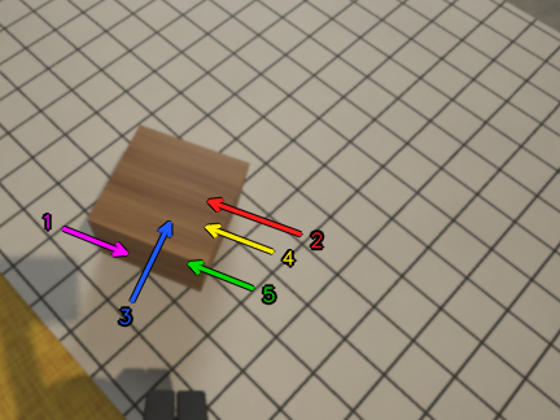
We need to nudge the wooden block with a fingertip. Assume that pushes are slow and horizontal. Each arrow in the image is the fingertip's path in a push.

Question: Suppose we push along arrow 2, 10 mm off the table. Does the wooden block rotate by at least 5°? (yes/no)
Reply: yes
